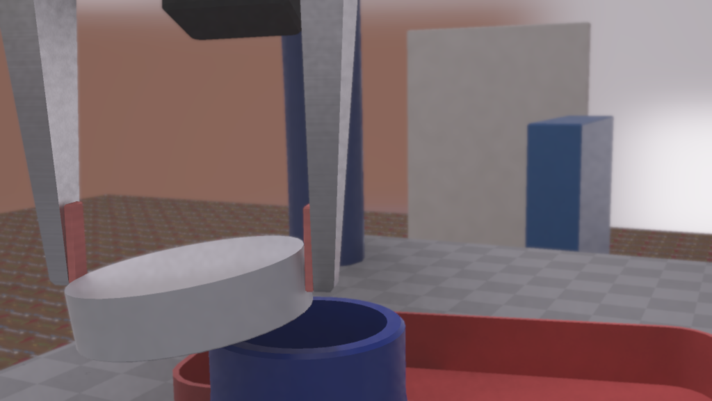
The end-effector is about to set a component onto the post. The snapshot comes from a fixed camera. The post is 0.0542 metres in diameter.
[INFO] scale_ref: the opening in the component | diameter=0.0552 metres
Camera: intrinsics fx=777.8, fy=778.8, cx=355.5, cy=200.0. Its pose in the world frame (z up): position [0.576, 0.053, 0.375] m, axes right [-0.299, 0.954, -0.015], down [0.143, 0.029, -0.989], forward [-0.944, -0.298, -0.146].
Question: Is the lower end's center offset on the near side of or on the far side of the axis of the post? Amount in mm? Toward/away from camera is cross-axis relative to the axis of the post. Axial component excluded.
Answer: 10.7 mm to the near side
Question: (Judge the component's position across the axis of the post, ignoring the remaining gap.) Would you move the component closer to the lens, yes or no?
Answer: No
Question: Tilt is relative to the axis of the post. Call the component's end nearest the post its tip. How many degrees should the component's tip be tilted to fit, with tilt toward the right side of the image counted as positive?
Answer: -8°
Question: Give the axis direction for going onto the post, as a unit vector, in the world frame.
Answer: [0.00, 0.00, -1.00]
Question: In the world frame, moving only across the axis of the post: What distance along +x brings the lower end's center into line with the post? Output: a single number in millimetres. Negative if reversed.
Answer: -22.0
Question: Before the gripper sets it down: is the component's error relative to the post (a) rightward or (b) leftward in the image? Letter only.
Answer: b
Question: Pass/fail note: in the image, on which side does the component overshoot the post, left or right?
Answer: Left
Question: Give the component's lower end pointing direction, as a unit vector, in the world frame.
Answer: [-0.03, 0.14, -0.99]
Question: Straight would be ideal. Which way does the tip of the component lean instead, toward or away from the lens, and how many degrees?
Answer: Toward the lens, 2°
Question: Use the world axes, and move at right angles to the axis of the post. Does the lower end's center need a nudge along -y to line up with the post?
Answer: No
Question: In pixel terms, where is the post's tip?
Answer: [307, 321]
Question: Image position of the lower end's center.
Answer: [198, 319]
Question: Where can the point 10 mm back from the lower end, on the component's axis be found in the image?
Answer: [190, 281]
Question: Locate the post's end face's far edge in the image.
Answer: [300, 297]
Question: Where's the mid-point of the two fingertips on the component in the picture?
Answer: [192, 286]
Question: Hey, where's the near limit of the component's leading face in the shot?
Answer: [189, 355]
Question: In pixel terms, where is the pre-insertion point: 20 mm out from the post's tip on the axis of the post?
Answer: [305, 251]
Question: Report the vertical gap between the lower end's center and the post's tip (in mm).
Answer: 5.6
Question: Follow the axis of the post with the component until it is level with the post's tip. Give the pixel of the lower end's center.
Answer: [199, 340]
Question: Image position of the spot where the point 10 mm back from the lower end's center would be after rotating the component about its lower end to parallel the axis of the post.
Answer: [196, 281]
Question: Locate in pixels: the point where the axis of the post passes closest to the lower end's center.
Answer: [306, 302]
